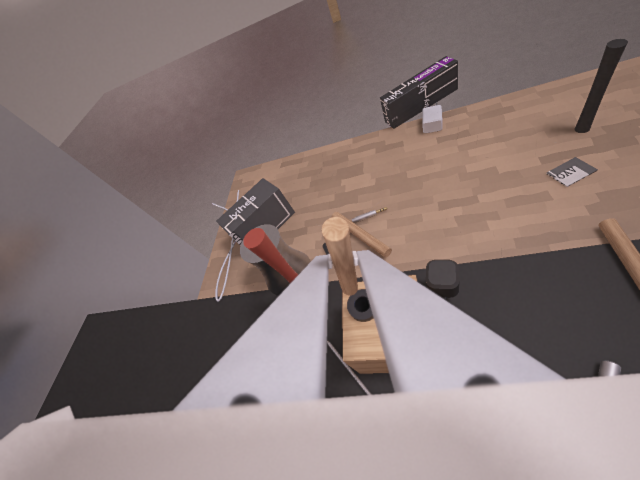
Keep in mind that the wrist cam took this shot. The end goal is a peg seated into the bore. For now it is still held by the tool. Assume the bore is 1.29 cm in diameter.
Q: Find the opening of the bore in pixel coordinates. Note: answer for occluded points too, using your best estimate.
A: (362, 303)

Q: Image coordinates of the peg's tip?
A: (349, 287)

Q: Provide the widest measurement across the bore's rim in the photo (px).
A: 16

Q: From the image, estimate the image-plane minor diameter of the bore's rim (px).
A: 15

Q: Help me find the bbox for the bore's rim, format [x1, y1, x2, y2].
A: [354, 296, 370, 311]

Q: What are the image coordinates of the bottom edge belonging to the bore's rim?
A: (362, 311)

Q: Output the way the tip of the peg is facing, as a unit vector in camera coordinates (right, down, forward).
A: [0.16, 0.43, 0.89]

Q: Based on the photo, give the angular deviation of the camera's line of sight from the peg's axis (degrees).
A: 17

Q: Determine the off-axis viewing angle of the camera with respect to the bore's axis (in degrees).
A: 25

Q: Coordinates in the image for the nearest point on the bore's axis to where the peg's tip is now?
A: (350, 285)

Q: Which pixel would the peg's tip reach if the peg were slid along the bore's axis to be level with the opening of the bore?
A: (362, 305)

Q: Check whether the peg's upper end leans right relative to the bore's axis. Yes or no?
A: yes

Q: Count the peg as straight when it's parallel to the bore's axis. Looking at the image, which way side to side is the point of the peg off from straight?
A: Left

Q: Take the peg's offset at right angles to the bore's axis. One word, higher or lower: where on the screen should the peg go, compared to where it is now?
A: higher

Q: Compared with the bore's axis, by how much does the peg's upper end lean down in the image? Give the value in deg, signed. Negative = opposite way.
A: 9

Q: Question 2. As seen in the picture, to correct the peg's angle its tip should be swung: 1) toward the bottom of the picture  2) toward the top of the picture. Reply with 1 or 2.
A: 1

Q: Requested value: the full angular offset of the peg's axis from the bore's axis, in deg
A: 14
